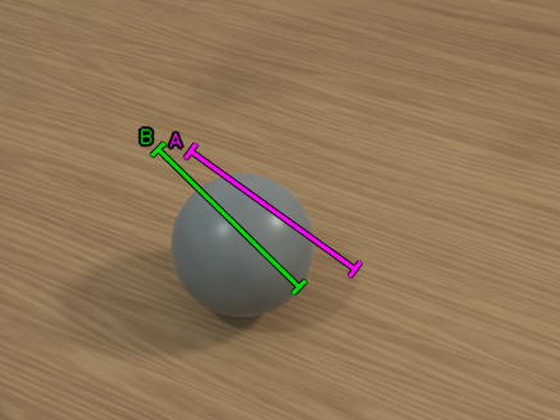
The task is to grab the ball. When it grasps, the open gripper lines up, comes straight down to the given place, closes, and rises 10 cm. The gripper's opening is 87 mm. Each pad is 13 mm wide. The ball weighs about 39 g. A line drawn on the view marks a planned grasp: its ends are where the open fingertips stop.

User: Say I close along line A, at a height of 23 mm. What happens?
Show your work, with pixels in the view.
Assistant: Open fingertips: (190, 151) and (355, 269)
Way in: clear.
The fingers overlap it by 21 mm from their tips.
They only catch its edge, so the first finger pushes it aside.
Answer: A finger catches its edge, and pushes it aside.
